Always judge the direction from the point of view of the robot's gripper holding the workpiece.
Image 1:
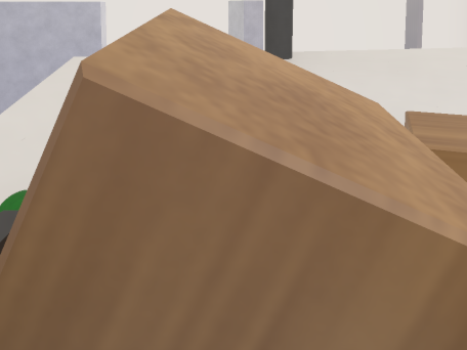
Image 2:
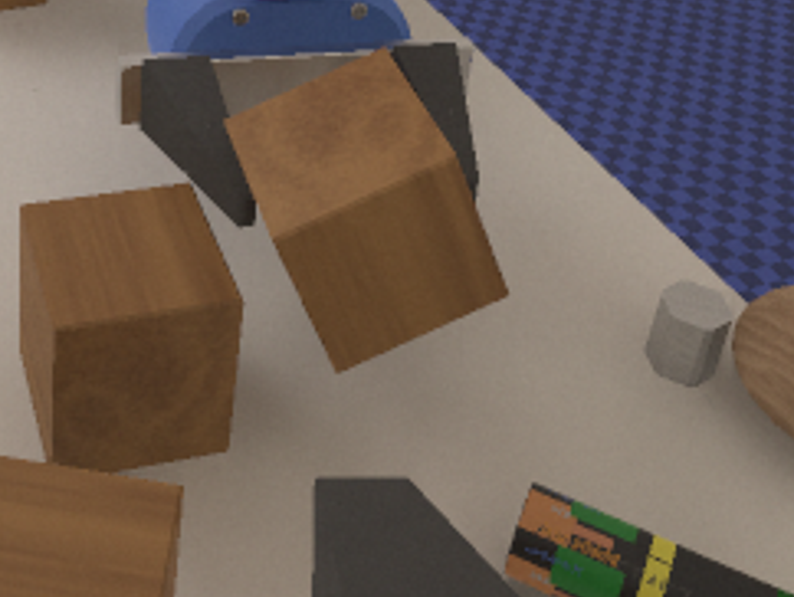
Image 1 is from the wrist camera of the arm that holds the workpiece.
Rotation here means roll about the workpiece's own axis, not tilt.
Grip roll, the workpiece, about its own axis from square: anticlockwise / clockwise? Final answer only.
clockwise
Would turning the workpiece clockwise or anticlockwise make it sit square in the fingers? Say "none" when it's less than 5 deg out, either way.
anticlockwise
